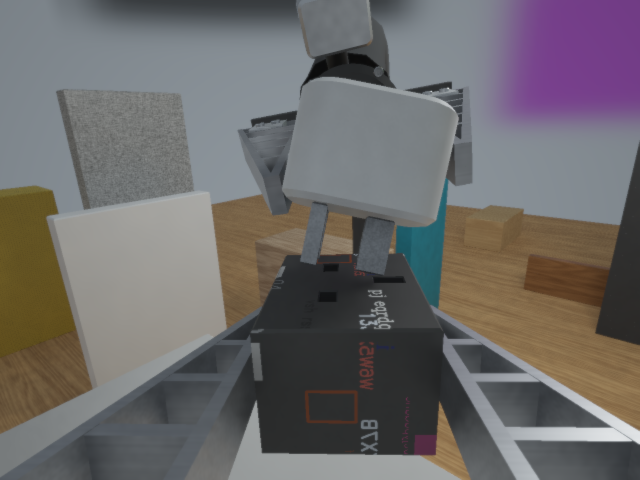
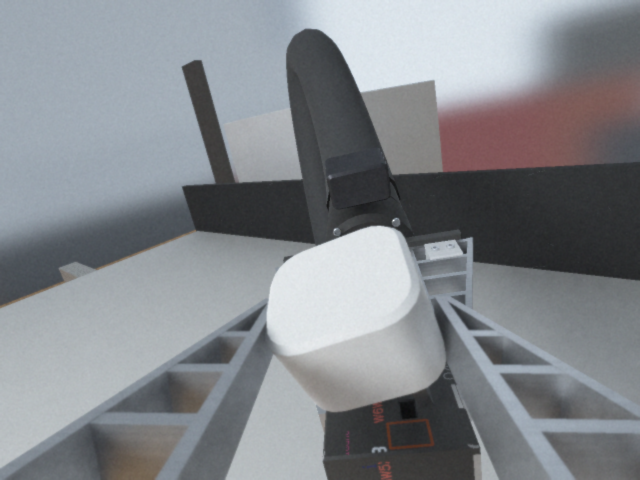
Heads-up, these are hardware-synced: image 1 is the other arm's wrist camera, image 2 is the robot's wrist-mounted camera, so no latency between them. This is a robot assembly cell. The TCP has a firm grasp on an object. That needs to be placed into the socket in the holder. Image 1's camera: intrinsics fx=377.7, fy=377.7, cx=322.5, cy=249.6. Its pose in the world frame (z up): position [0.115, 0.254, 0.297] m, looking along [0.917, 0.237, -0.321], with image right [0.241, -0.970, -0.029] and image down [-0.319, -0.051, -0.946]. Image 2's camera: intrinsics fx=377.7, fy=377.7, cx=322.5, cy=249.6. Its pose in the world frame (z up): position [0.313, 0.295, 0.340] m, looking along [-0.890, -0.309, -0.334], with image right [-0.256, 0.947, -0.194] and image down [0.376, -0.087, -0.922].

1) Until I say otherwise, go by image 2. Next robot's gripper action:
Swing the object's back end 13° right and 14° away from the camera, pivoting on its tip. Shift the object 5 mm left. Then guide it straight in.
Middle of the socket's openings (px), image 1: (362, 279)
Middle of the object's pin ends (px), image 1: (343, 267)
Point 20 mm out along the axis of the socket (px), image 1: (362, 211)
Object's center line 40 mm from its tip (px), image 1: (372, 128)
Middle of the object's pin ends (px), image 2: (388, 375)
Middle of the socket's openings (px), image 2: (373, 386)
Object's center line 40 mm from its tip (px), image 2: (341, 292)
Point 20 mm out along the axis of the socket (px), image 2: (364, 335)
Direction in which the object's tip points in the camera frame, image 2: [0.41, 0.73, 0.54]
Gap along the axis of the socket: 4 mm
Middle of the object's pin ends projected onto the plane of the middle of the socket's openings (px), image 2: (390, 384)
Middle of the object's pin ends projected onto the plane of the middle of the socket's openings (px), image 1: (343, 280)
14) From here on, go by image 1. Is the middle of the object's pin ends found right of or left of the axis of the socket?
Left
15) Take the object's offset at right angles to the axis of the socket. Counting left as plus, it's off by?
5 mm
